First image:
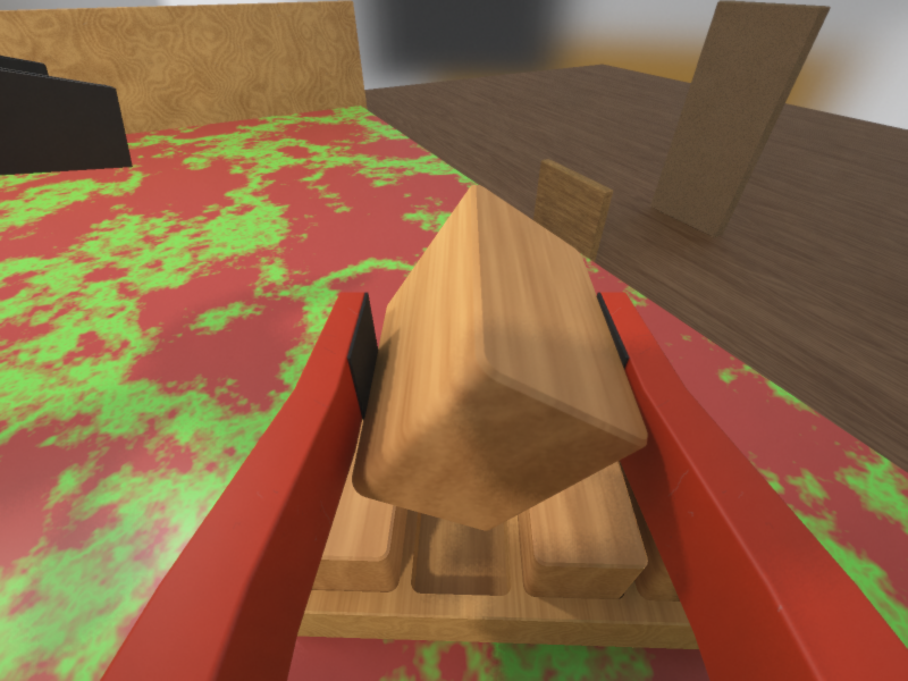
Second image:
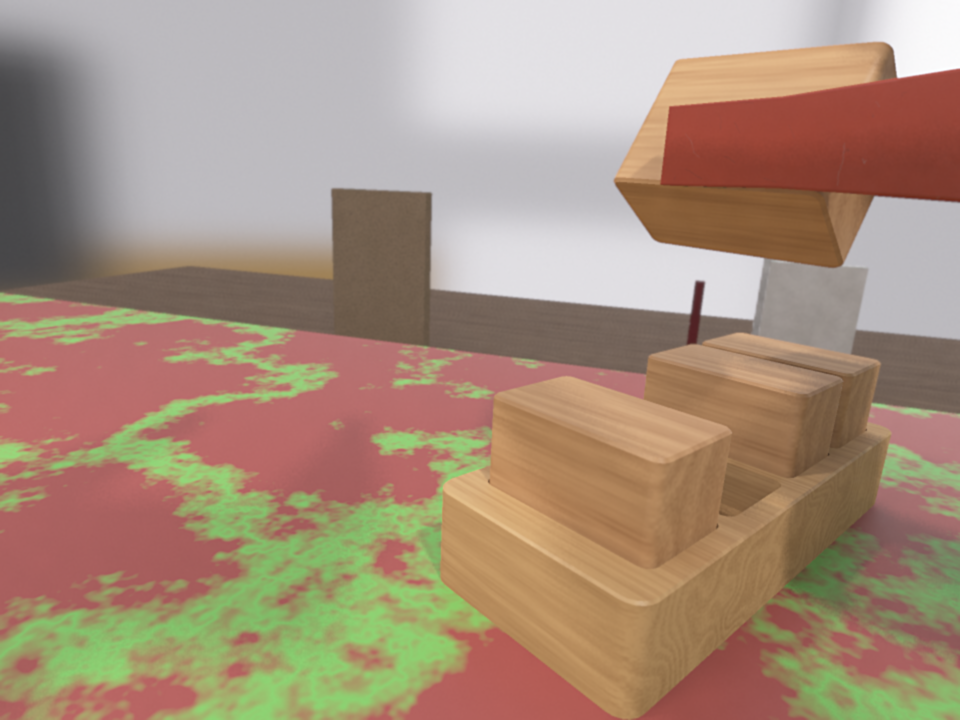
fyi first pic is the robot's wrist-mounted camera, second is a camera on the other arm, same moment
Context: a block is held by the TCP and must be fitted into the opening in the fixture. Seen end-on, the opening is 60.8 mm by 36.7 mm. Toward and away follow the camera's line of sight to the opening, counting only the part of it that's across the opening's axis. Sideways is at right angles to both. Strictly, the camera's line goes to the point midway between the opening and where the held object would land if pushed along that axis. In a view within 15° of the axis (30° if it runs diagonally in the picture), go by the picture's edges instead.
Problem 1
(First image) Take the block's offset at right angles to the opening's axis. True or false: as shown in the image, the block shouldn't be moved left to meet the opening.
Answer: True
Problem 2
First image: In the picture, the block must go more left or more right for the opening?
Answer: More right
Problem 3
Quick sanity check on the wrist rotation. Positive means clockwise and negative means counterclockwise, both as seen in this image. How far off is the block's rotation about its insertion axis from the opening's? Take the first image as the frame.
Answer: -2°
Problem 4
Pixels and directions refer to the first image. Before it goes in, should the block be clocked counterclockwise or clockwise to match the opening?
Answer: clockwise
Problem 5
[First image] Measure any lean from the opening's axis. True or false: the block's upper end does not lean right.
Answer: false
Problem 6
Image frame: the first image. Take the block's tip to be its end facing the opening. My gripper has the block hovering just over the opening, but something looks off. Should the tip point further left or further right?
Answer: Further right.
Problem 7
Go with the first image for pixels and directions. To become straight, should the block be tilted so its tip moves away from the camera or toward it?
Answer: It should be tilted so its tip moves toward the camera.
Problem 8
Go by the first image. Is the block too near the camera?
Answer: Yes
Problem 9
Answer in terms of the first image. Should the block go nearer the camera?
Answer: No
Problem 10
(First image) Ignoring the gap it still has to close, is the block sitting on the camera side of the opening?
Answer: Yes
